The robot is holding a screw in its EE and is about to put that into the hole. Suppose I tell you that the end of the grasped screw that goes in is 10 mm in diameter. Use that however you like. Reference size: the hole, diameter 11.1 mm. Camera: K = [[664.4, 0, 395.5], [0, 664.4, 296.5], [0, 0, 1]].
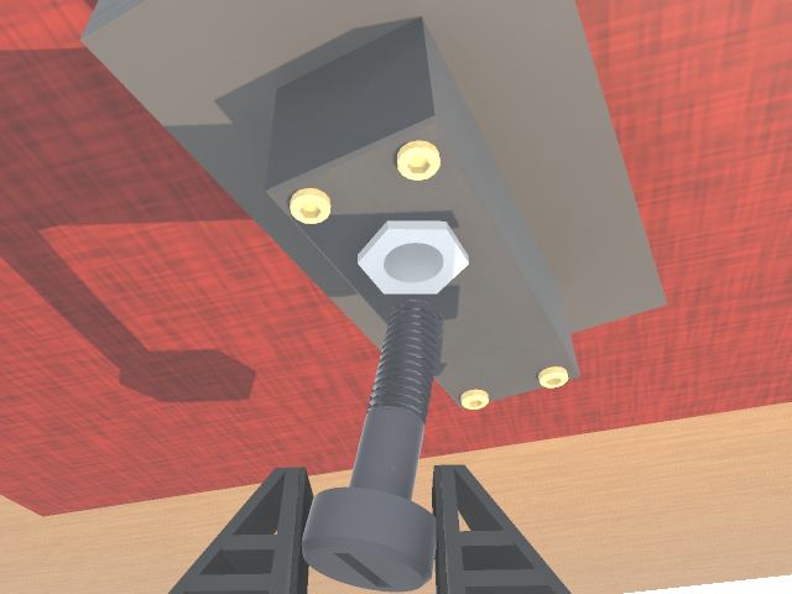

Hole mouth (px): (413, 263)
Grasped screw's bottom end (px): (417, 315)
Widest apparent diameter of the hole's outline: 60 px
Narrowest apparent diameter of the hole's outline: 40 px
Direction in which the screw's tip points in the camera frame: [0.18, -0.76, 0.62]
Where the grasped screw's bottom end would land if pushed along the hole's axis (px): (414, 281)
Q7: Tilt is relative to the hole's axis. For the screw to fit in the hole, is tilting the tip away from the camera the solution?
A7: No
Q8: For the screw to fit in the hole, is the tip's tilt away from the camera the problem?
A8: Yes
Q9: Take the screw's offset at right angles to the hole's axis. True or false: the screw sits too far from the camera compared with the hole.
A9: True
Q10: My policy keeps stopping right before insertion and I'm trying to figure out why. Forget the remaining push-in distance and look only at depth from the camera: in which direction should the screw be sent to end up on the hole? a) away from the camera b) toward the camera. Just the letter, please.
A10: b
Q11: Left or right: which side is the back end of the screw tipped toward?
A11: Left
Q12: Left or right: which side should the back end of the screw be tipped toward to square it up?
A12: Right
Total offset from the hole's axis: 0.53 cm
